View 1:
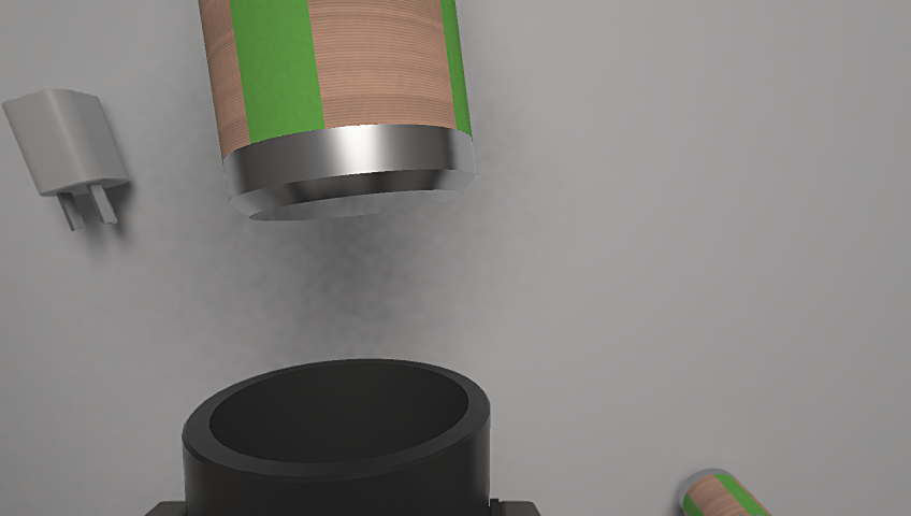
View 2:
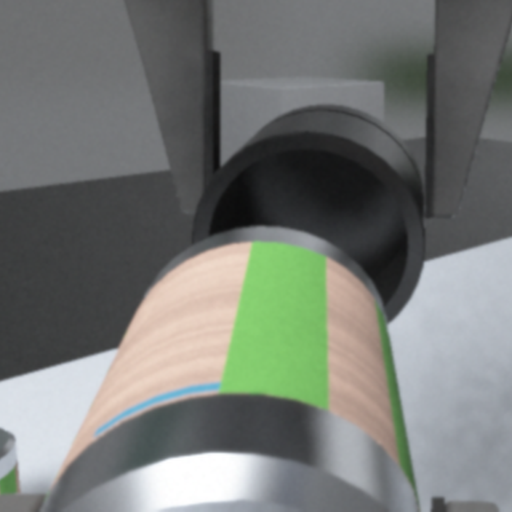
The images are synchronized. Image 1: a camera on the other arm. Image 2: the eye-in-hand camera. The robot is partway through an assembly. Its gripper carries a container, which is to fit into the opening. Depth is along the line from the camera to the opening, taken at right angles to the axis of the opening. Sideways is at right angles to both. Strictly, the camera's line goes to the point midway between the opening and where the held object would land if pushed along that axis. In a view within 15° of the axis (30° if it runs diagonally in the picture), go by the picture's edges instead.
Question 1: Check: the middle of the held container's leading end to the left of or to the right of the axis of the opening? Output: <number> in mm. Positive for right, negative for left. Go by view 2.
-0.9

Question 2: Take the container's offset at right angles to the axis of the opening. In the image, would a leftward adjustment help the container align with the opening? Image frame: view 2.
No

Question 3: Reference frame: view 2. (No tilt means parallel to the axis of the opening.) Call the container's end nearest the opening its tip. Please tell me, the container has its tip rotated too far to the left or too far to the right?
Too far to the left.

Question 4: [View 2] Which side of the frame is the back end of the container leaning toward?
Right

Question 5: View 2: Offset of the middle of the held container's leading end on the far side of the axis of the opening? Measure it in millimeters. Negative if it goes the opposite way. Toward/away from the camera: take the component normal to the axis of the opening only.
3.2

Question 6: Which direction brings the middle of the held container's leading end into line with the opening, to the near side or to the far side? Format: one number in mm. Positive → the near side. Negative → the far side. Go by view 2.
3.2
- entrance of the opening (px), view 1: [346, 400]
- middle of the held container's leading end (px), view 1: [360, 207]
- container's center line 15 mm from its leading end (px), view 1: [345, 95]
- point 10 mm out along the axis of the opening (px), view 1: [344, 328]
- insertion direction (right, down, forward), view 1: [0.00, 0.99, 0.11]
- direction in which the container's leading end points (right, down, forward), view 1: [0.13, 0.99, 0.05]
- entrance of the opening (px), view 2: [308, 246]
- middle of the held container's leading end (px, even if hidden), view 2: [265, 333]
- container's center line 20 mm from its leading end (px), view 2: [251, 431]
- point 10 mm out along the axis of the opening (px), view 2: [299, 269]
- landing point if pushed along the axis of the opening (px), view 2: [296, 260]
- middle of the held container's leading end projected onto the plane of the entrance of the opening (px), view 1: [364, 393]

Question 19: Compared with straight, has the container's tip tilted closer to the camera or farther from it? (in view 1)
Closer to the camera.

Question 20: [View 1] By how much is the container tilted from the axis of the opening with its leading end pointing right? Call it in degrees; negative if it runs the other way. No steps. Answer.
7
